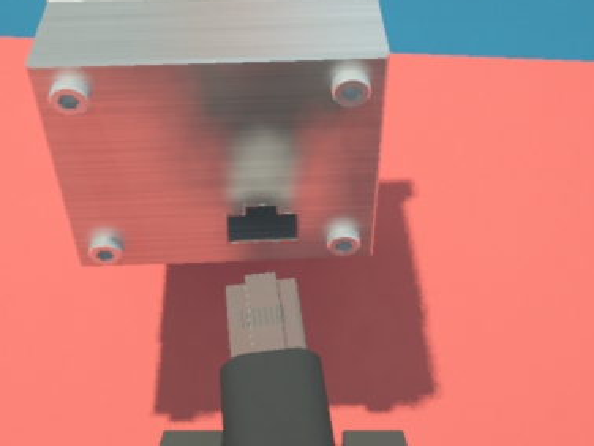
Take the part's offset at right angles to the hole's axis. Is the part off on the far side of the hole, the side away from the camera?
Yes
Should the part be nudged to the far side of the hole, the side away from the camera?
No
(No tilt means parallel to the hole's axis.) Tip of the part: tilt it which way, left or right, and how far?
5° to the right
